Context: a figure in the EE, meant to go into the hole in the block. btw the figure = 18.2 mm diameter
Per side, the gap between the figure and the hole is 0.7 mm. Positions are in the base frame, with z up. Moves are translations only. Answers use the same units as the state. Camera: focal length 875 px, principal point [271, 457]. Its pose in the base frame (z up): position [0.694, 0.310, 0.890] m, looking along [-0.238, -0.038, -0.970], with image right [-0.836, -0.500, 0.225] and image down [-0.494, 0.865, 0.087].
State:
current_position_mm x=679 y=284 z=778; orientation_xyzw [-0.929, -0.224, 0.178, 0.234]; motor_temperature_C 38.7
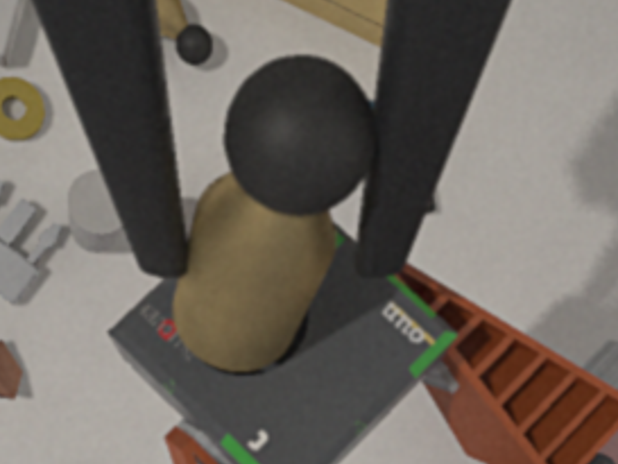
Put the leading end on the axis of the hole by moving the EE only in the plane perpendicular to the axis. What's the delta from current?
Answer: x=-1 y=-2 z=0
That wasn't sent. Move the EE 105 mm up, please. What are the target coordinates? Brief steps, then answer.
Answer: Now at x=679 y=284 z=778
Move by x=0 y=0 z=105
x: 679 + 0 = 679
y: 284 + 0 = 284
z: 778 + 105 = 883
So: x=679 y=284 z=883
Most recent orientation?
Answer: [-0.929, -0.224, 0.178, 0.234]
